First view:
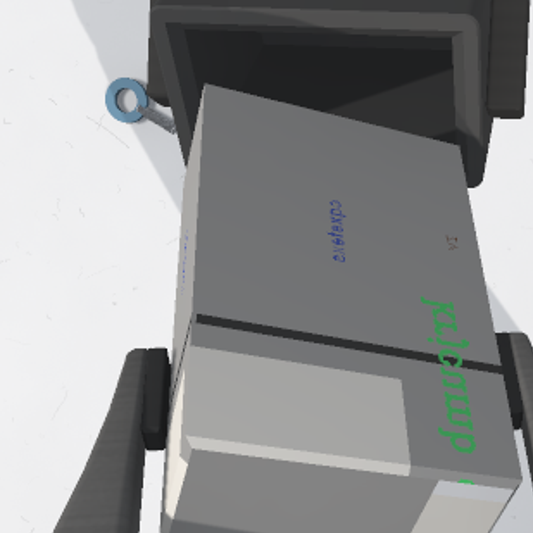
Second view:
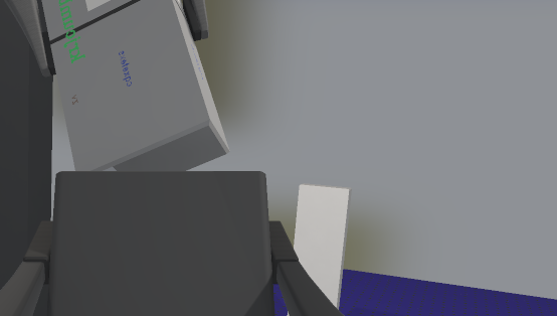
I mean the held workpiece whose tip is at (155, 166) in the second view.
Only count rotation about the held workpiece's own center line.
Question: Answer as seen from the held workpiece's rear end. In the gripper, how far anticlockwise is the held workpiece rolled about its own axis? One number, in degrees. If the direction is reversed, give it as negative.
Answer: -17
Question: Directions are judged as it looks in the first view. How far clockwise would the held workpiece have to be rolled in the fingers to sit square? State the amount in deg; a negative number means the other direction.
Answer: -17
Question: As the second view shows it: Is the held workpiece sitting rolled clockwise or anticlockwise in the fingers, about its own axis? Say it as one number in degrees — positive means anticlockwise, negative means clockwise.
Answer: 17
